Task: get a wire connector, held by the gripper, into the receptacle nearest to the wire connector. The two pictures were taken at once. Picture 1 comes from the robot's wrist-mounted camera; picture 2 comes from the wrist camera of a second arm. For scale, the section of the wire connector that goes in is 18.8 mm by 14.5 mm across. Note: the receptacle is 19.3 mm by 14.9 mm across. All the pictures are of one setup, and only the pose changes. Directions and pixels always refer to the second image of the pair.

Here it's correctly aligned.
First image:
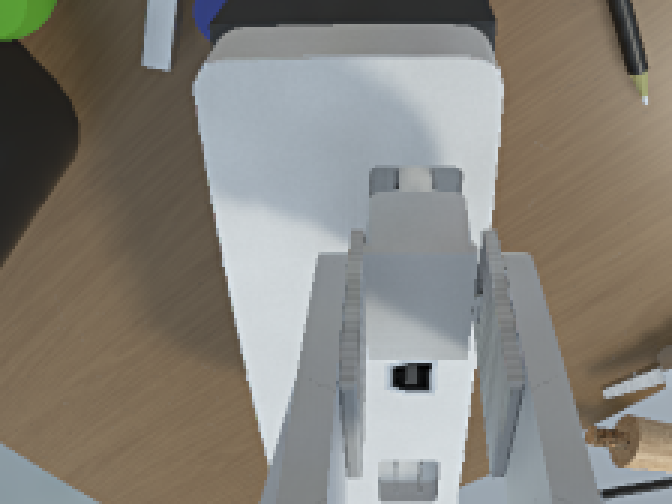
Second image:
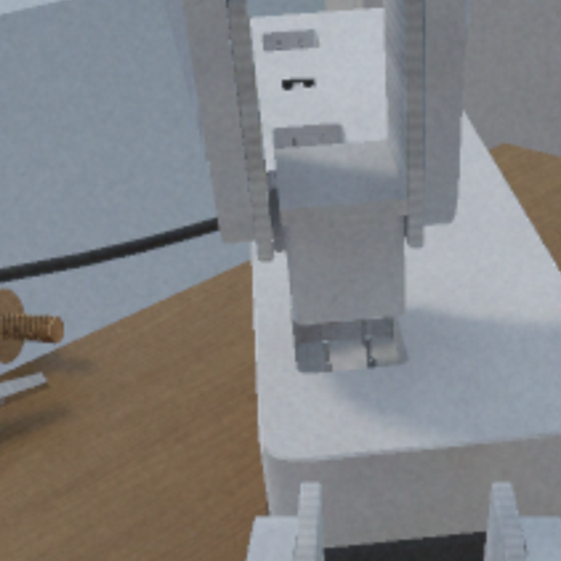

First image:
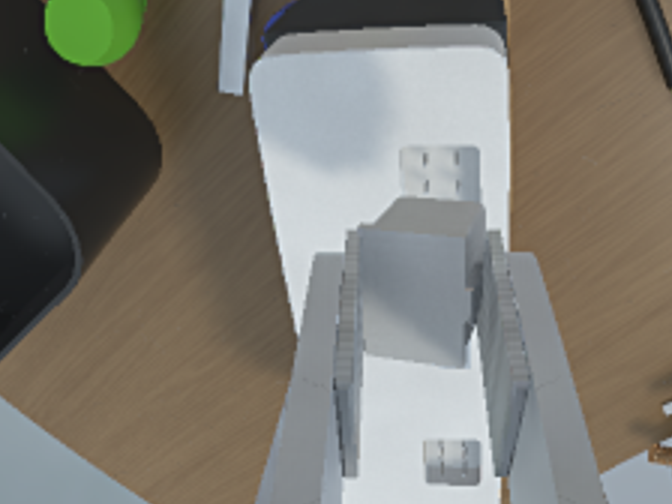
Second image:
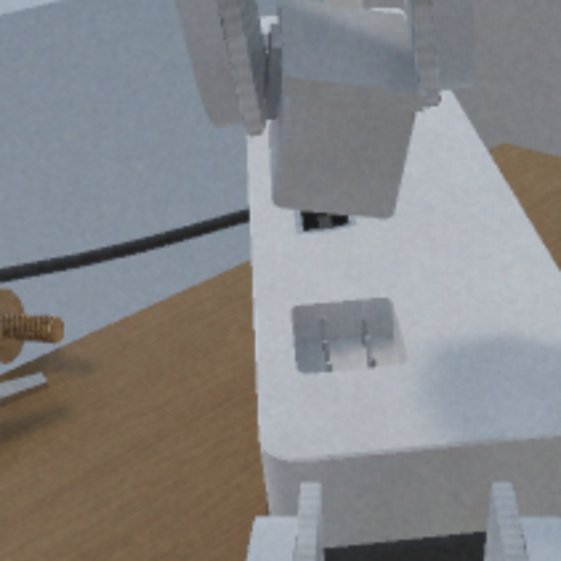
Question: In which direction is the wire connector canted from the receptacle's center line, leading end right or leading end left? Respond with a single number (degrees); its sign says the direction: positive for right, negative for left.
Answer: -12

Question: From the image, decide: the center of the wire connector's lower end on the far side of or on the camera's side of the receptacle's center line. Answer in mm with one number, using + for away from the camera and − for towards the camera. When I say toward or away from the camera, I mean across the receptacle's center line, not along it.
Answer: -1.5

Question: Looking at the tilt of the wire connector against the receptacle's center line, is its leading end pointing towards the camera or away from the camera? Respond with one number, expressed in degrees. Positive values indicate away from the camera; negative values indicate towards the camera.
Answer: 9

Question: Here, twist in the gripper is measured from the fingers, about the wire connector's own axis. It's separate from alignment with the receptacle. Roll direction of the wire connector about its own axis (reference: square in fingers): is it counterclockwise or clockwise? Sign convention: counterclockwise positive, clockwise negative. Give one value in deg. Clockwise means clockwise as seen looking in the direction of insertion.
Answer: 2

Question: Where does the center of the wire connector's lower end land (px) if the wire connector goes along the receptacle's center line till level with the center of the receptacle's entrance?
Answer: (340,339)

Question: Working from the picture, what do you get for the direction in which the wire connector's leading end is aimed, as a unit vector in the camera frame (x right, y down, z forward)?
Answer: [-0.17, 0.66, 0.73]
